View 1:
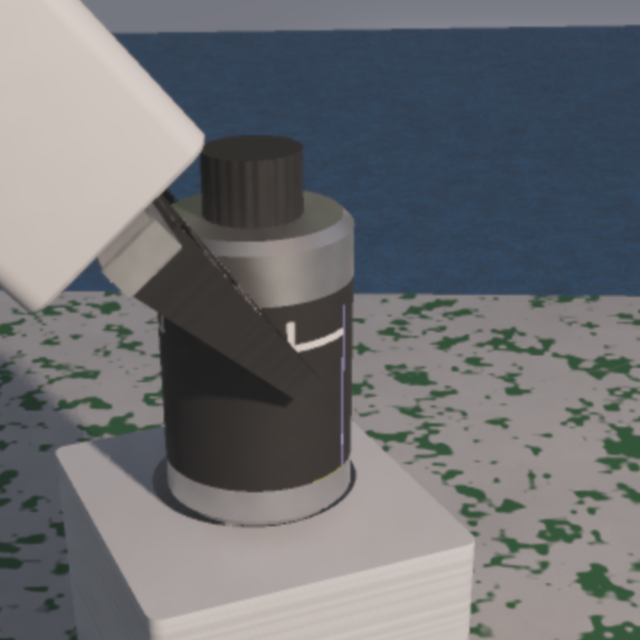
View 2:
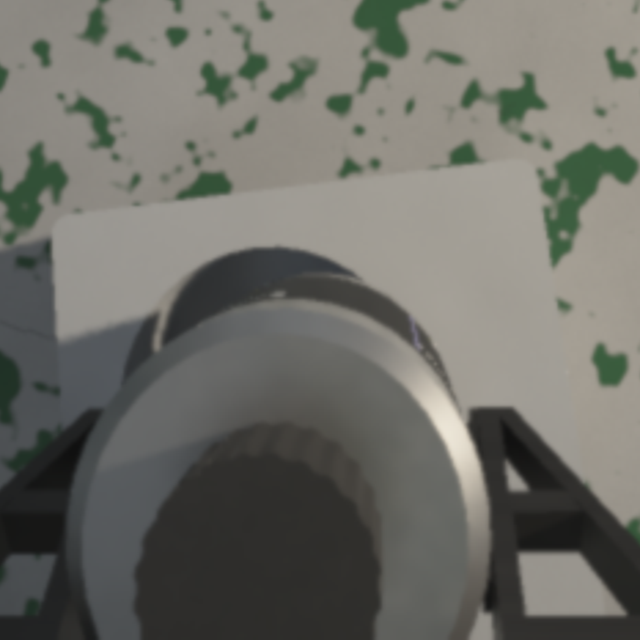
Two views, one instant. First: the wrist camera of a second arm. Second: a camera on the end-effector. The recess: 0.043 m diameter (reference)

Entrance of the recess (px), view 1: [254, 474]
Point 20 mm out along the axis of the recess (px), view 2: [250, 433]
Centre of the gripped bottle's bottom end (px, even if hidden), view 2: [318, 409]
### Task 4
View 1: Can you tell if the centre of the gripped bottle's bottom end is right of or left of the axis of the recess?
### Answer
Right
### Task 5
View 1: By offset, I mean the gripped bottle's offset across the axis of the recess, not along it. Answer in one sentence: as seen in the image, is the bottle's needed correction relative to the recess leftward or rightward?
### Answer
Its needed correction is leftward.
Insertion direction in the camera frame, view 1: [0.04, 0.87, 0.49]
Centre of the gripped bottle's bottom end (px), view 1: [259, 483]
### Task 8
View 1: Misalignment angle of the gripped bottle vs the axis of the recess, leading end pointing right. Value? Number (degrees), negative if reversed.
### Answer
0
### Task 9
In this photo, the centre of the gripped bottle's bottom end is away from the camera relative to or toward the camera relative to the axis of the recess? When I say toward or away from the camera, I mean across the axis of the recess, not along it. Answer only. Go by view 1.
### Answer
Toward
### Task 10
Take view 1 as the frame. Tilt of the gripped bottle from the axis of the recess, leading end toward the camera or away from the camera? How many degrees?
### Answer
0°
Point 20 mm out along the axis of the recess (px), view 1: [251, 388]
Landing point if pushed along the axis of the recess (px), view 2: [319, 407]
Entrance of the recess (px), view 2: [269, 402]
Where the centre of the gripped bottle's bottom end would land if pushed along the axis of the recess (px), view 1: [259, 491]
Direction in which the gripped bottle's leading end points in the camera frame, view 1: [0.03, 0.87, 0.48]
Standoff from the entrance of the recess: 1.8 mm
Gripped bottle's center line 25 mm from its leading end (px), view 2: [304, 451]
